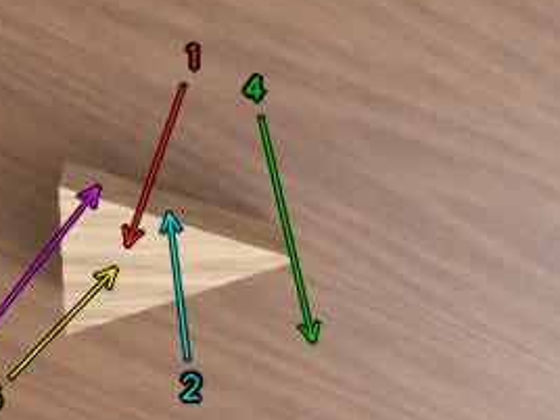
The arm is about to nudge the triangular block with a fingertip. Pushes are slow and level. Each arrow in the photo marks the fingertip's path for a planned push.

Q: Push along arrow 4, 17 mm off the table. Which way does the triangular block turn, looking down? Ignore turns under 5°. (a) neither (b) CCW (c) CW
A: c

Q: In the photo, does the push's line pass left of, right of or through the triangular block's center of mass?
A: Right of it

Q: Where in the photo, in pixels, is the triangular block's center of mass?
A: (140, 245)

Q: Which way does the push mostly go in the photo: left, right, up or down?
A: down

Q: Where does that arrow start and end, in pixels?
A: From (261, 117) to (312, 340)
